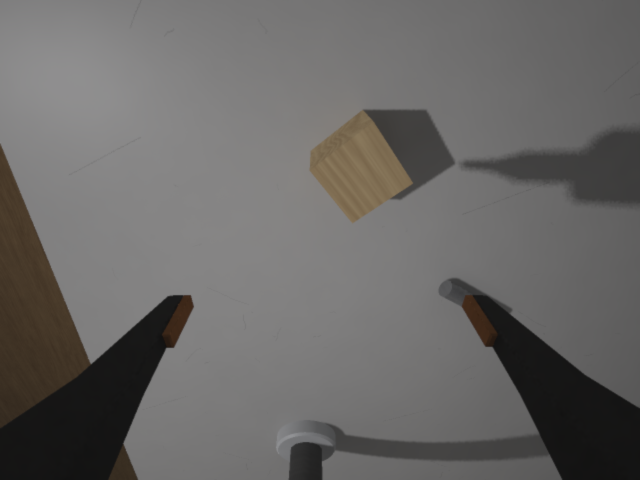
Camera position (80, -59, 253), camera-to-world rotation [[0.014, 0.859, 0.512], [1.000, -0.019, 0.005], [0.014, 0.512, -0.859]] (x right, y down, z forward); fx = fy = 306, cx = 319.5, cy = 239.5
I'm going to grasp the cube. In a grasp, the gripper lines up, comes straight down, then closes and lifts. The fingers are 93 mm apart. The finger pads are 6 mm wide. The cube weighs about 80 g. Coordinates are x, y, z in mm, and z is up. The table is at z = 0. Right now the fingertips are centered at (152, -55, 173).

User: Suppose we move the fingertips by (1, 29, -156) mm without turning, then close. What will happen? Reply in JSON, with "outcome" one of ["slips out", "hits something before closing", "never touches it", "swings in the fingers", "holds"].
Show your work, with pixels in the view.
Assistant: Open fingertips: (298, 164) and (417, 165)
Their height above the table: 17 mm
Way in: clear.
The fingers overlap it by 34 mm from their tips.
Width at the pads: 68 mm
Once gripped, the pads press on it about 20° from head-on.
Weight: about 80 g
Center of mass: (357, 165), 2 mm horizontally from the middle of where it's gripped
The pads can hold that.
Answer: {"outcome": "holds"}

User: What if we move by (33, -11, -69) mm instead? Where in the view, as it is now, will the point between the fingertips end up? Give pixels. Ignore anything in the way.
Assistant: (306, 263)

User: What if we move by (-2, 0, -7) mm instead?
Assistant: (328, 282)

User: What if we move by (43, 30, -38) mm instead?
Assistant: (383, 312)

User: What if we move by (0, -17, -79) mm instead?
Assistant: (293, 205)
